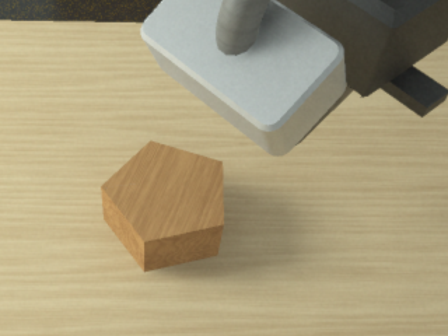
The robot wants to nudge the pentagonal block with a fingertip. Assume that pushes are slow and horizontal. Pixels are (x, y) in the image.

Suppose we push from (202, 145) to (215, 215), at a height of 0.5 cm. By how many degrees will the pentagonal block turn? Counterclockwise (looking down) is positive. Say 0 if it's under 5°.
-38
